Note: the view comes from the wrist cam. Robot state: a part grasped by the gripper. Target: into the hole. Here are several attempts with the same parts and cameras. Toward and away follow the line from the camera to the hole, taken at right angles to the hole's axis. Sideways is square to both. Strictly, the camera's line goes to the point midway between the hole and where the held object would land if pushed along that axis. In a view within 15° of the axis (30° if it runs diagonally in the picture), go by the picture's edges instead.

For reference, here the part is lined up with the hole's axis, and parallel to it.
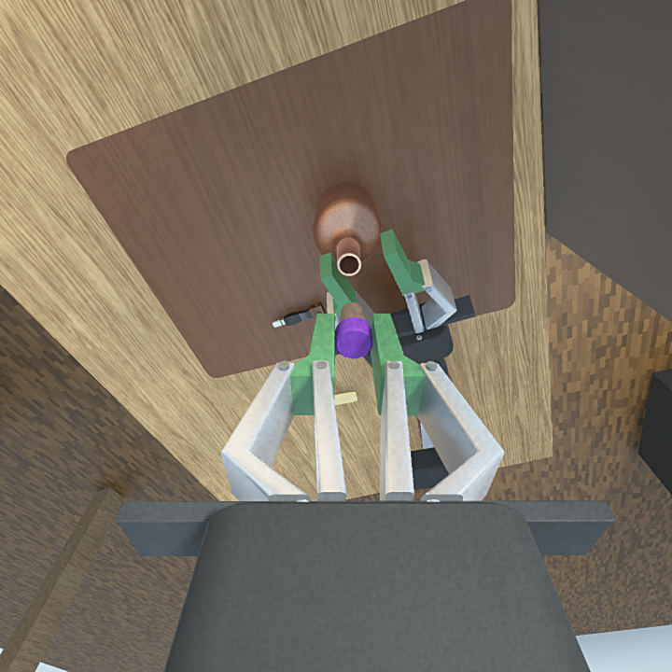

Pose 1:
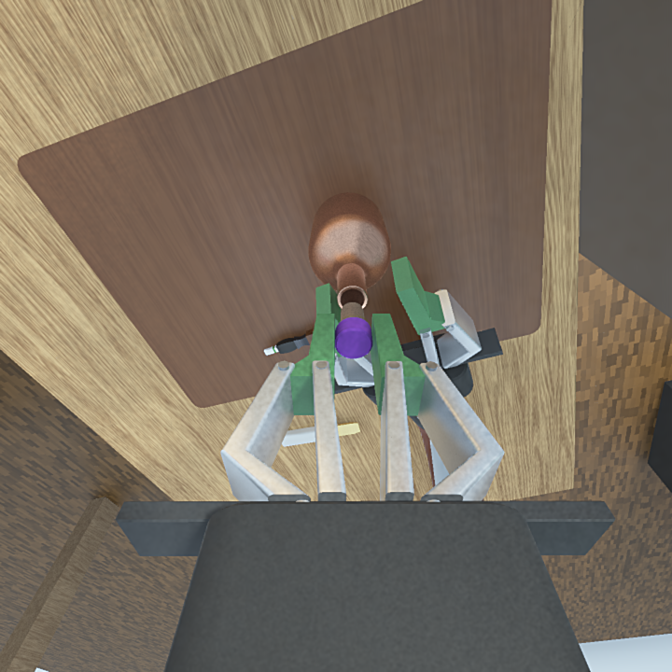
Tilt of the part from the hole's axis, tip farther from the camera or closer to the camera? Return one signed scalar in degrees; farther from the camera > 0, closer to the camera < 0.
0
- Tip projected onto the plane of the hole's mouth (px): (351, 306)
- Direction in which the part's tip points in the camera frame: [0.00, -0.59, 0.81]

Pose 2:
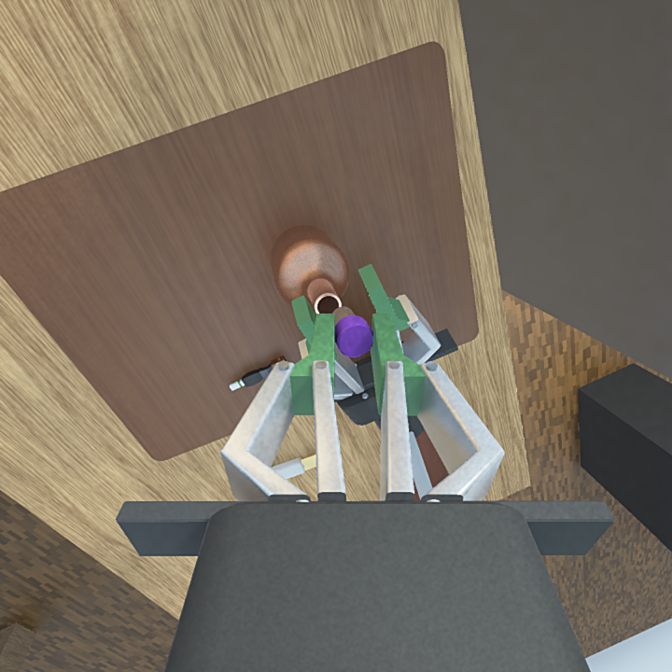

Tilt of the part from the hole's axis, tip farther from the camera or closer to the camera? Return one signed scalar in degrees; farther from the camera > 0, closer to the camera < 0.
0
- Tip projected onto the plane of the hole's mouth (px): (334, 302)
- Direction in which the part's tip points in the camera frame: [-0.21, -0.45, 0.87]

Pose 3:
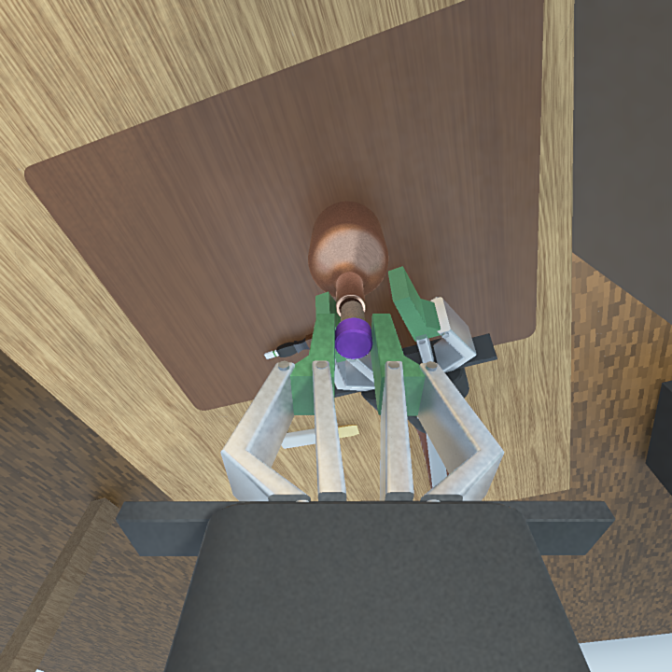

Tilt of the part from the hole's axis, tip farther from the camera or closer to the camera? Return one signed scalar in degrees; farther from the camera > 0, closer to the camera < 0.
-3
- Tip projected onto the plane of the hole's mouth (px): (351, 302)
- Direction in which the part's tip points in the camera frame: [0.00, -0.63, 0.78]
